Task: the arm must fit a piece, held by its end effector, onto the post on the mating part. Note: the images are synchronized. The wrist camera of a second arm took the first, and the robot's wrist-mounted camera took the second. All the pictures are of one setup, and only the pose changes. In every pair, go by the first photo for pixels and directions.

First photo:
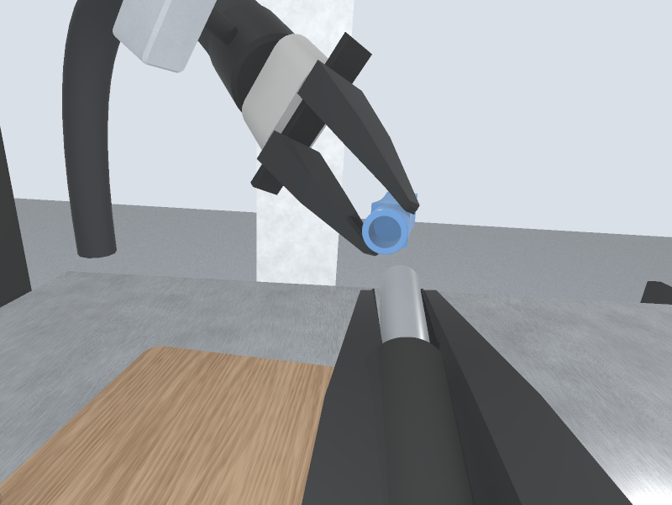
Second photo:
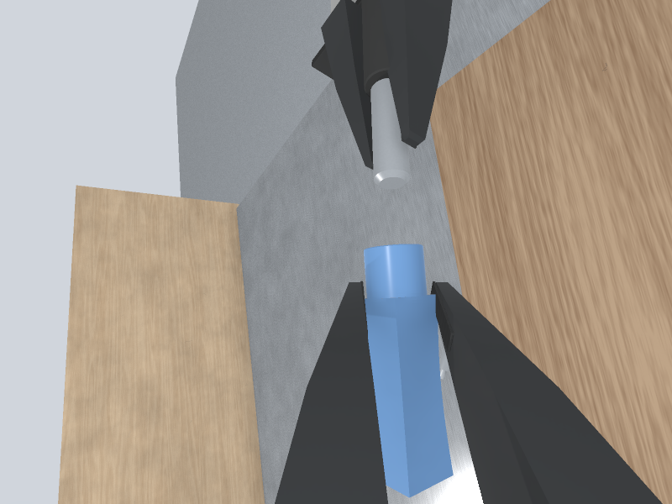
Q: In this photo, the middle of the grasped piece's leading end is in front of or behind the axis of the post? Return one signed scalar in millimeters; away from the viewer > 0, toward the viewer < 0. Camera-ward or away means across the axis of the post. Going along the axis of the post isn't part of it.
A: -6.9
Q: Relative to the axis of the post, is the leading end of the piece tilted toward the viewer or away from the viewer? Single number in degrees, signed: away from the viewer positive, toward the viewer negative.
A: -12
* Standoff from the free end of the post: 28.2 mm

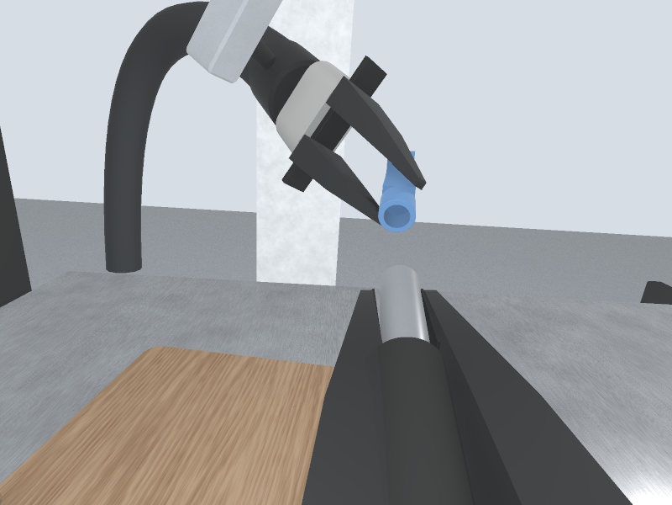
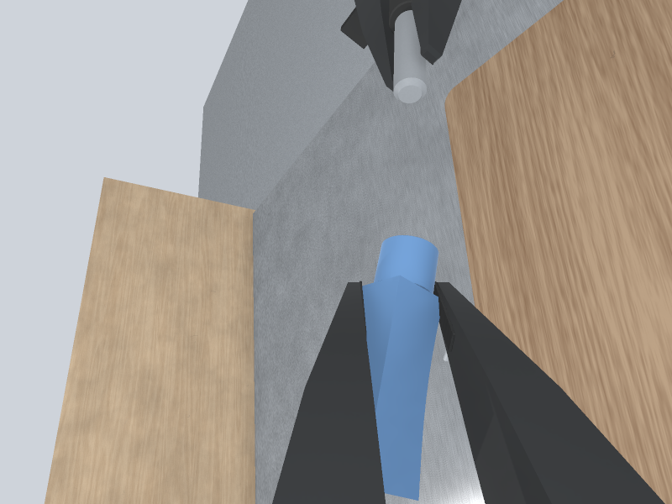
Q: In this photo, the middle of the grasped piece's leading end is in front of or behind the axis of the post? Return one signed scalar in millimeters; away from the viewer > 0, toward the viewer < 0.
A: +1.6
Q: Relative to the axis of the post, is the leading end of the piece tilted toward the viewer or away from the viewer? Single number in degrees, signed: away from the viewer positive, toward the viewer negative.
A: +9
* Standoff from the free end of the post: 69.0 mm

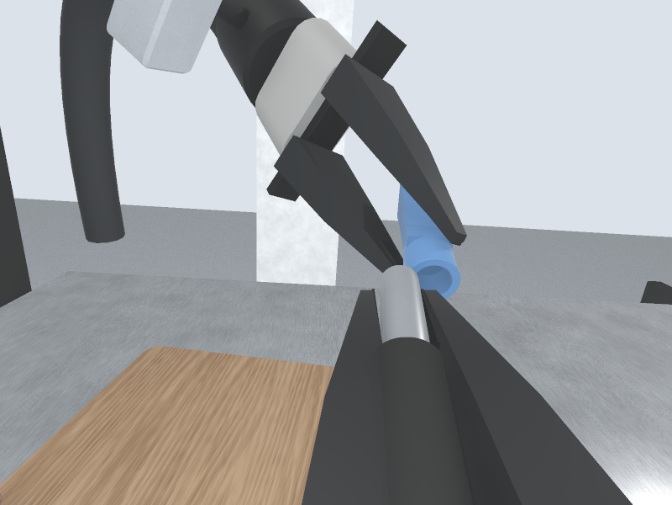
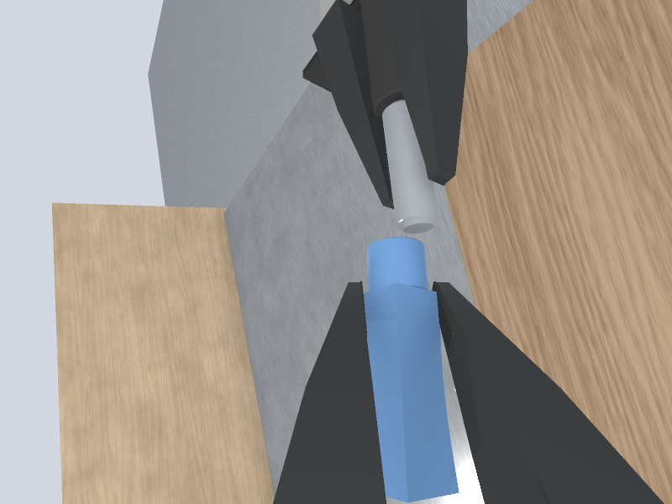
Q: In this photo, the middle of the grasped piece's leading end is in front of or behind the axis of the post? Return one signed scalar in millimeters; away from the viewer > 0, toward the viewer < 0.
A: +4.2
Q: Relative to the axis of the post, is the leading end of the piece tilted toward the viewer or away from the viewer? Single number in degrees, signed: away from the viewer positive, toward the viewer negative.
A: +6
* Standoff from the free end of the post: 2.5 mm

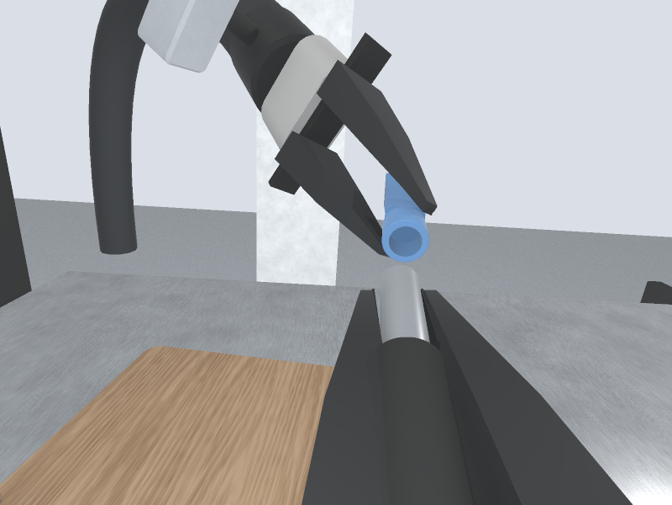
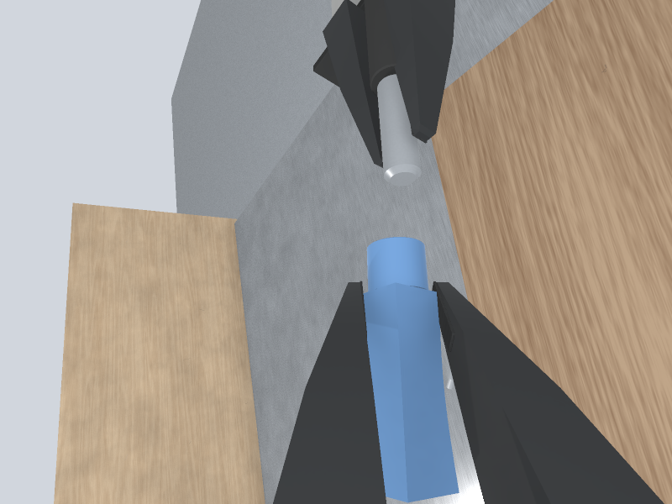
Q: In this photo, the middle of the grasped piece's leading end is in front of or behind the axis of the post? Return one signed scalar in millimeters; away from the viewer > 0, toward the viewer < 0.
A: -2.6
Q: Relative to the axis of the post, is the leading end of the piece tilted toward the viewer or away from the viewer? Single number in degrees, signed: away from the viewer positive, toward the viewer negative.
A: +1
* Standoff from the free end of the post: 26.3 mm
